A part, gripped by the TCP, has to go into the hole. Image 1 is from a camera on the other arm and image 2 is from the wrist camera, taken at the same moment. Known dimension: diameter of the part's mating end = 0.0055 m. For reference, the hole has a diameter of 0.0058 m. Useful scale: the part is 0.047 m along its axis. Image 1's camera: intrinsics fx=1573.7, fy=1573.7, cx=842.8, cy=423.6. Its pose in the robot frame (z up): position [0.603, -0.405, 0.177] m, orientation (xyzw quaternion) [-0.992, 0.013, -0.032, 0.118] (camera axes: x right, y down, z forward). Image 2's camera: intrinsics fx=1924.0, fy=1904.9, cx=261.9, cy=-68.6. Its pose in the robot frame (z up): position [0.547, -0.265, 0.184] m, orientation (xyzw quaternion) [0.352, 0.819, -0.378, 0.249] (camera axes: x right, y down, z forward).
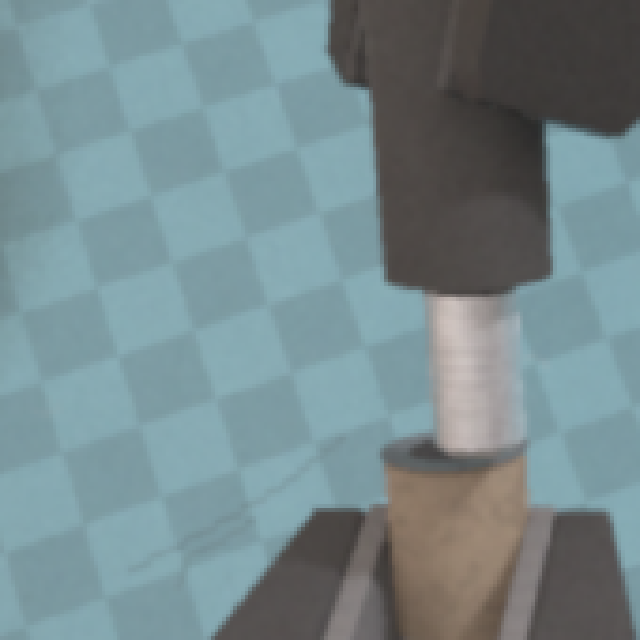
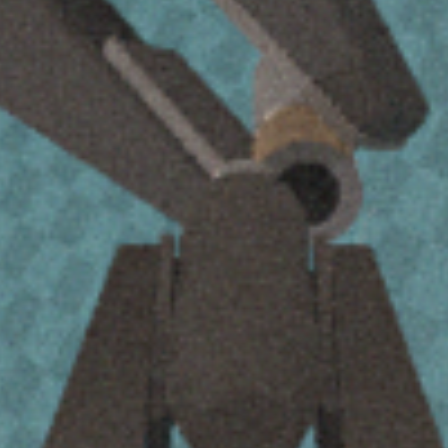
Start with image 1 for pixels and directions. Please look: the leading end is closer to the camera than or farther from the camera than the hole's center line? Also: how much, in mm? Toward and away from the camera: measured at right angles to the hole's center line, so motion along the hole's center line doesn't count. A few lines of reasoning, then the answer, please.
Image 1: leading end at (481, 450), hole at (455, 449)
Image 2: leading end at (245, 187), hole at (307, 193)
Let g be the gap along the axis, d the offset away from image 1's camera, and s the offset to the right in image 1
s ≈ 1.6 mm
In image 1 it looks -0.2 mm out along the axis: 0.96 g + 0.28 d = -0.2
In image 2 it looks -5.1 mm across the axis (right is positive): 0.83 d - 0.56 s = -5.1
Solving: g = 1.3 mm, d = -5.1 mm
=> 5.1 mm closer

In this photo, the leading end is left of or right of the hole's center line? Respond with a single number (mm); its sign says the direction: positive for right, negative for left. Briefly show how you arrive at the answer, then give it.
Leading end at (481, 450), hole at (455, 449)
Gap along the axis ≈ 1.3 mm
Pushed straight in, it lands at (482, 470)
Its miss has a component of 25.9 px right
Scale that way ≈ 16.14 px/mm
Offset = 25.9 / 16.14 = 1.6 mm
=> 1.6
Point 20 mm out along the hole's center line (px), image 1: (433, 138)
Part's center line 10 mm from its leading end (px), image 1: (470, 292)
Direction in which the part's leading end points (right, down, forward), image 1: [0.00, 0.96, 0.28]
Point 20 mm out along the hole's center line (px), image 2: (315, 280)
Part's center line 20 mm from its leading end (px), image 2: (244, 273)
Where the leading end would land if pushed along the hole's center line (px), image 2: (245, 182)

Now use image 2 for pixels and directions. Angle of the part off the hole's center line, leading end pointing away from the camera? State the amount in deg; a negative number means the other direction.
0
